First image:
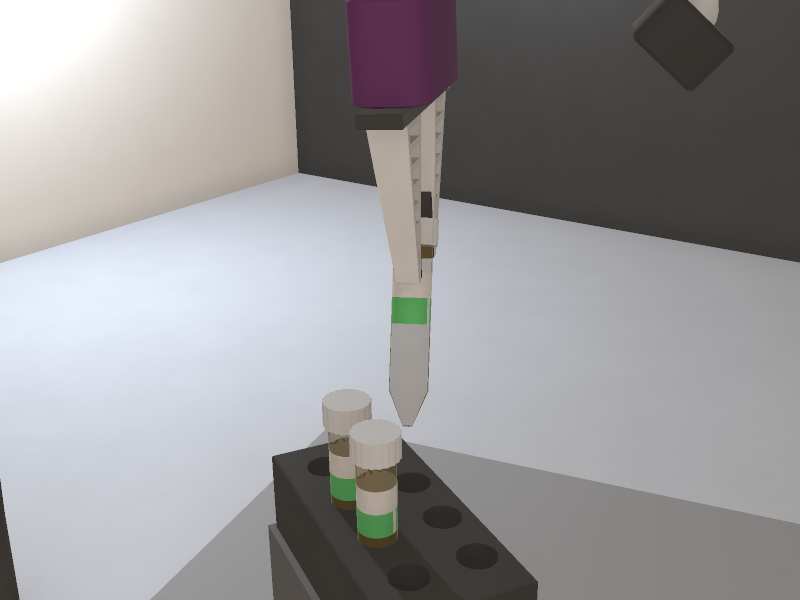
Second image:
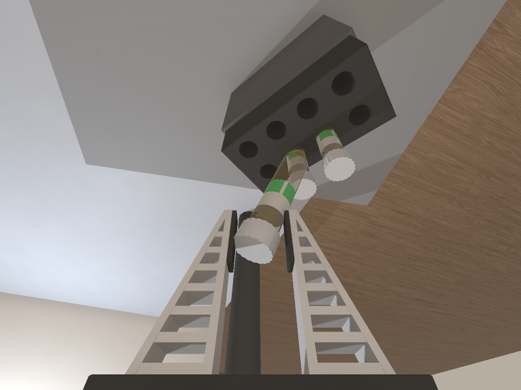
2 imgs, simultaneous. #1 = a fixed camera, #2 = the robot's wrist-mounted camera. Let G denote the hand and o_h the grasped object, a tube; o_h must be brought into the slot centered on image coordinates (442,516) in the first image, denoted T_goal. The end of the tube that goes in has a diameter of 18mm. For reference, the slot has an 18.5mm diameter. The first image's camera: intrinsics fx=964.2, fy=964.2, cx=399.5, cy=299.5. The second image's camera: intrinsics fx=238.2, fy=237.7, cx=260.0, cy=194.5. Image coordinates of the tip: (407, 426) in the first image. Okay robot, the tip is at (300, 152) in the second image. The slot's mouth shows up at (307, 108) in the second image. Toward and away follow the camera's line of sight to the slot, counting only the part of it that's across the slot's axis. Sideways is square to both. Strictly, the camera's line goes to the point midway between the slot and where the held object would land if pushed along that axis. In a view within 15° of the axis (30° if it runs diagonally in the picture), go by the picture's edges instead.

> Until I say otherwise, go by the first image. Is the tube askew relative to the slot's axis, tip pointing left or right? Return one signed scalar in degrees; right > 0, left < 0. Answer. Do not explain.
-2

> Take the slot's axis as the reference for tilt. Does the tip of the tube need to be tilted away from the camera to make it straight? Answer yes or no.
yes

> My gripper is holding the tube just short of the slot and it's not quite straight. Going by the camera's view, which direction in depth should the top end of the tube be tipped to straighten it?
Toward the camera

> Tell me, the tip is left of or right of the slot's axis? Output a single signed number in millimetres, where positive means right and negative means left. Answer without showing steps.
-16.0

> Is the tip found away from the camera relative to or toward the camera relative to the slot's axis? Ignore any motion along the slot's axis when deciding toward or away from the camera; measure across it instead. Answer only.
Away

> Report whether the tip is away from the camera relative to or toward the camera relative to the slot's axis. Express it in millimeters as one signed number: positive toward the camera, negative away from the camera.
-12.5

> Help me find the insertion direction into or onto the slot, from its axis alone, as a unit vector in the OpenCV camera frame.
[0.01, 0.93, 0.37]

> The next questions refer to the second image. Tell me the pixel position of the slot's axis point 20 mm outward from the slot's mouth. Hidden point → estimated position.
(311, 118)

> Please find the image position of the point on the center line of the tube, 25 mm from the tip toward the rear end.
(291, 171)

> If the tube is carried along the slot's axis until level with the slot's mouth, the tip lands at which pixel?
(294, 128)

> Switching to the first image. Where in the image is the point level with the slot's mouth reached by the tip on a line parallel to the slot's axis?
(408, 501)
